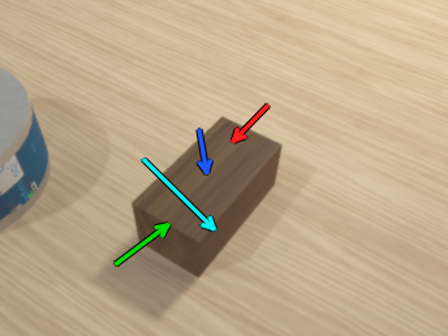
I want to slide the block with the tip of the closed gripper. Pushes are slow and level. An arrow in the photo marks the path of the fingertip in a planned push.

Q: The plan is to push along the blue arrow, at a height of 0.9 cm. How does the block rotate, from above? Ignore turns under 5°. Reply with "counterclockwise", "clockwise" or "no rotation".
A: clockwise
